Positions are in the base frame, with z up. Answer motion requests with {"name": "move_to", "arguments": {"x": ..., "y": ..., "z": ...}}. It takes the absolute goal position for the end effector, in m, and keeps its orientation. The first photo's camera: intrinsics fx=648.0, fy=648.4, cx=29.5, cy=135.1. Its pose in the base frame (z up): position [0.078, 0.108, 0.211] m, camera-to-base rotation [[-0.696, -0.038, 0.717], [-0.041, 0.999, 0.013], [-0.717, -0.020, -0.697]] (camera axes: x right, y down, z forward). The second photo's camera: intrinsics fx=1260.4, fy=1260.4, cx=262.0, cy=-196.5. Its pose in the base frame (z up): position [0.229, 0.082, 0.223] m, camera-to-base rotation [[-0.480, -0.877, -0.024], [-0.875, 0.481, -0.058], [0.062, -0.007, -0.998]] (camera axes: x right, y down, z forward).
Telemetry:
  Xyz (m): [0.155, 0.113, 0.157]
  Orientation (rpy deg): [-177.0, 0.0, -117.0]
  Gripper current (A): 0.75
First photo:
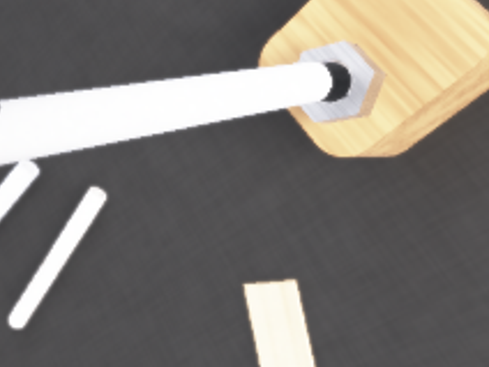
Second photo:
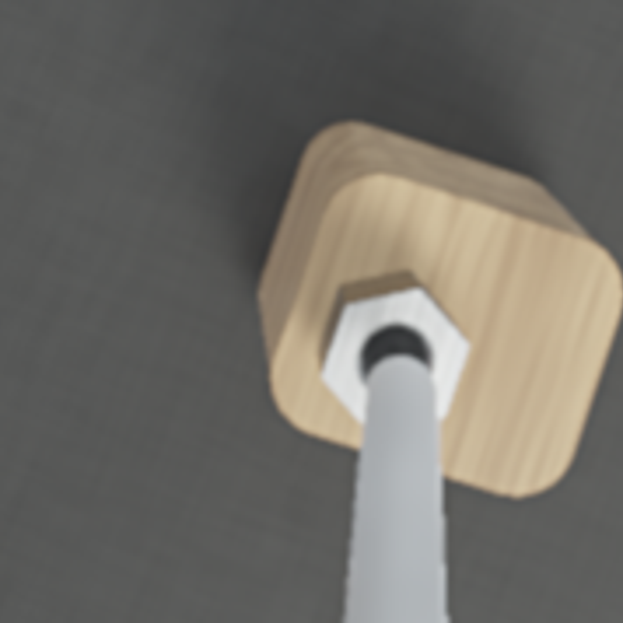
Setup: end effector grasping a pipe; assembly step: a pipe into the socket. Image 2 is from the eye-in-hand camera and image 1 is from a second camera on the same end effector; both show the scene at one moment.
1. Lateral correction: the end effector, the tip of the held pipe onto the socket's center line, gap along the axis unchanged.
{"name": "move_to", "arguments": {"x": 0.155, "y": 0.112, "z": 0.157}}
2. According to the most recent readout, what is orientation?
[-177.0, 0.0, -117.0]
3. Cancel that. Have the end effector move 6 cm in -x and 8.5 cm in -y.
{"name": "move_to", "arguments": {"x": 0.095, "y": 0.028, "z": 0.157}}
